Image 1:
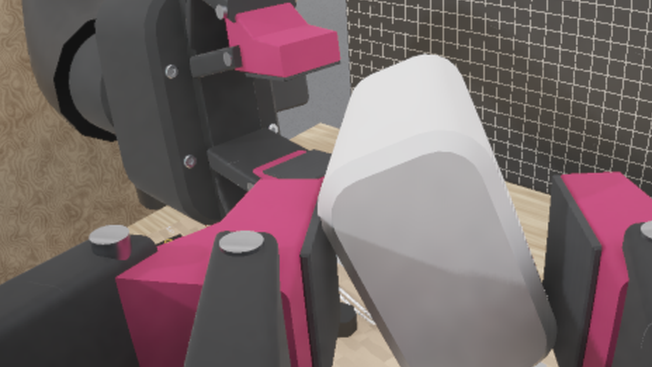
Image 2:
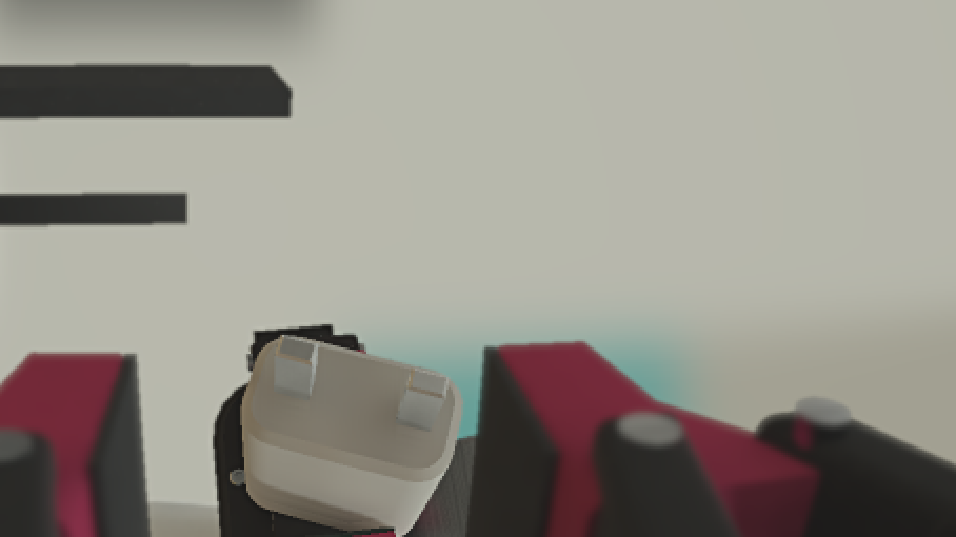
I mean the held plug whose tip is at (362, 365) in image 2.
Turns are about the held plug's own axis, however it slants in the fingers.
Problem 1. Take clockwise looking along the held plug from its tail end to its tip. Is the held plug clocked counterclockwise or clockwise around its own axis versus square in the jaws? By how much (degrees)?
Counterclockwise, 22 degrees
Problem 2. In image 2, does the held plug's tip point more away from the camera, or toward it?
Toward
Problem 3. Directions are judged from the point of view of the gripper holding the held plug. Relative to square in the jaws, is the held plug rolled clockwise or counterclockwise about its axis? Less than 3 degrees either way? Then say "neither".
Counterclockwise
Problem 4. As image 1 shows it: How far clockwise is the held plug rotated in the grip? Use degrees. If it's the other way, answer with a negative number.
-22
